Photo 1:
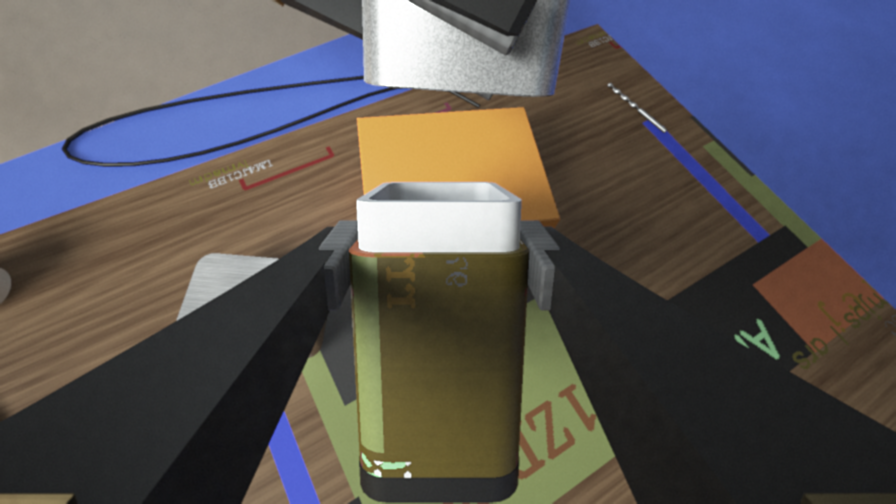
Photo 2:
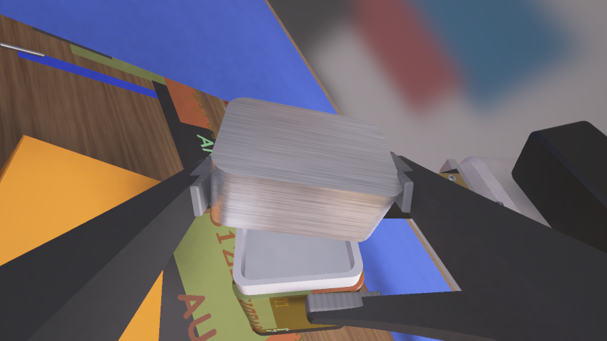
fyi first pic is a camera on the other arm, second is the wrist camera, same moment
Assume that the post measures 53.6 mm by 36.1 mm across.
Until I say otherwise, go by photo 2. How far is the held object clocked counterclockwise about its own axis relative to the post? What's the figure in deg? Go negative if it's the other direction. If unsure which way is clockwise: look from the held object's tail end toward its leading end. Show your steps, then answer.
Across its leading end, its midline runs from [218, 179] to [364, 200]
Matched to the post, that would run from [217, 184] to [363, 196]
So it's rolled about 4° clockwise
Answer: -4
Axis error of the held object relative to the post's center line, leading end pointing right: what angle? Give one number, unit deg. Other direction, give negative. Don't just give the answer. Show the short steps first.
Leading end at [294, 190]
20 mm back along its center line: [306, 151]
If it were straight, that would be at [292, 153]
The difference has a component of 14.3 px right
At about 3.02 px/mm, that's 14.3 / 3.02 = 4.7 mm
Its tail end leans asin(4.7 / 20) = 14° that way, so its leading end points left
Answer: -14
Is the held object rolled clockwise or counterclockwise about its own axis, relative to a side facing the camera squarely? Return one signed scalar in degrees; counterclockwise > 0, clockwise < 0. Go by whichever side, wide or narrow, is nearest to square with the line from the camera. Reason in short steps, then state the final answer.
Across its leading end, its midline runs from [218, 179] to [364, 200]
Square to the camera, that would run from [223, 168] to [365, 213]
So it's rolled about 13° counterclockwise
Answer: 13
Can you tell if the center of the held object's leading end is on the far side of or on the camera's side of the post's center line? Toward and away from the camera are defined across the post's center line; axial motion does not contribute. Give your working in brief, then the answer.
Photo 2: leading end at [294, 190], post at [296, 240]
Photo 1: leading end at [461, 78], post at [439, 189]
Let g be the gap along the axis, d the offset away from photo 2's camera, and s the offset to the right in photo 2
s ≈ 0.1 mm
In photo 2 it looks 18.3 mm out along the axis: 0.47 g + 0.88 d = 18.3
In photo 1 it looks 28.0 mm out along the axis: 1.0 g - 0.1 s = 28.0
Solving: g = 28.0 mm, d = 5.8 mm
Answer: far side
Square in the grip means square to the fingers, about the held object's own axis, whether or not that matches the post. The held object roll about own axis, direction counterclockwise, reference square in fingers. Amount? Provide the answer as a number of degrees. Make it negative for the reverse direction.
0
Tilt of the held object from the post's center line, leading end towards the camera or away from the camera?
towards
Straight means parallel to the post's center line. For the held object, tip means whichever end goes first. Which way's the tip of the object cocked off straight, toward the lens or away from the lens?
Toward
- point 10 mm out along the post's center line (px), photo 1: [439, 151]
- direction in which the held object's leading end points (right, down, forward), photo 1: [-0.06, 0.89, 0.46]
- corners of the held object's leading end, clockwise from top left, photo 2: [227, 146], [356, 166], [374, 244], [205, 224]
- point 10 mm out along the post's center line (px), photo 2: [295, 228]
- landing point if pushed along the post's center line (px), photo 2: [295, 228]
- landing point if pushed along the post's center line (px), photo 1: [460, 189]
